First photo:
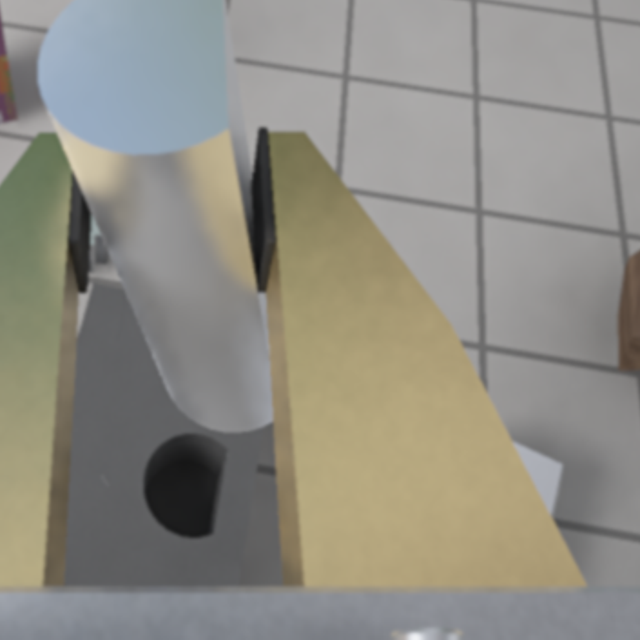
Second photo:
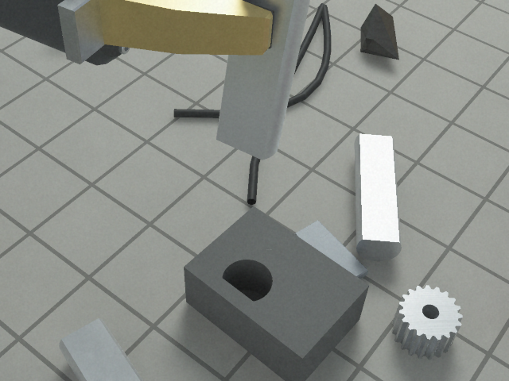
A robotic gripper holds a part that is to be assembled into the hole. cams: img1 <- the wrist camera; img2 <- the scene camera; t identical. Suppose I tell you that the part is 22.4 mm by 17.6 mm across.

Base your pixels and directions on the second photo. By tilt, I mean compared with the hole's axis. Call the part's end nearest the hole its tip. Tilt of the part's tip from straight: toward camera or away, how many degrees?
Toward, 9°
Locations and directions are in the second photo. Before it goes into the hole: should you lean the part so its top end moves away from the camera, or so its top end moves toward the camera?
toward
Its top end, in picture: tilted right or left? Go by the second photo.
right
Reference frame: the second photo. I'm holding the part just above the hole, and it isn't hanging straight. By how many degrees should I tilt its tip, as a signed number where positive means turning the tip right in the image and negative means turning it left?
6°
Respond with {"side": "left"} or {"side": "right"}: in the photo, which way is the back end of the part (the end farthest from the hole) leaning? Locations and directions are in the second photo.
{"side": "right"}
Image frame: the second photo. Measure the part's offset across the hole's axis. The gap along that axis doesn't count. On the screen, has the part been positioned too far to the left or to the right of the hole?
It has been positioned too far to the left.
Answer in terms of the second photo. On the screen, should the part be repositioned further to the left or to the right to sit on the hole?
It should be repositioned further to the right.
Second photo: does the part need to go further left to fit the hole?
no
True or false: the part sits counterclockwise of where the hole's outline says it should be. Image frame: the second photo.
True.
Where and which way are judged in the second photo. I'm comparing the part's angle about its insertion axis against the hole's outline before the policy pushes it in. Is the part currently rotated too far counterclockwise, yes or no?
Yes.
